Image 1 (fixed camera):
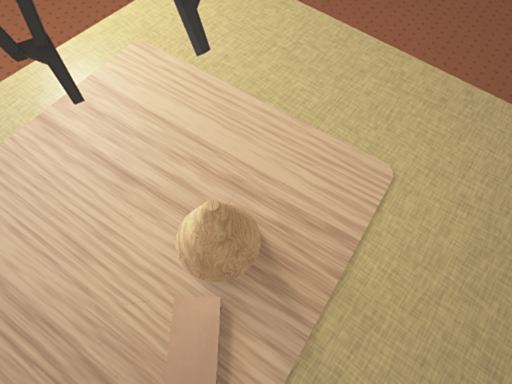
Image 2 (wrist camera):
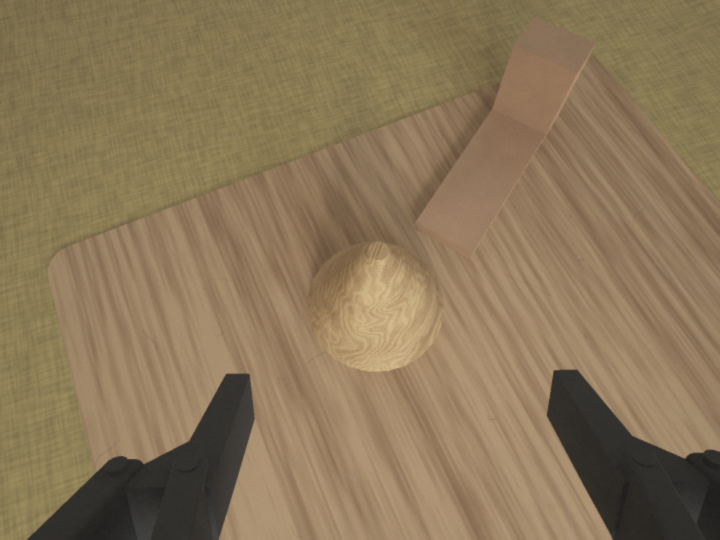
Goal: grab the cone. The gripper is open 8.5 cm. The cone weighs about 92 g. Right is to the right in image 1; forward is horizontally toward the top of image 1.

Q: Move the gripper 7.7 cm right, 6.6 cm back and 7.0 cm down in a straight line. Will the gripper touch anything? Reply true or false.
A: false
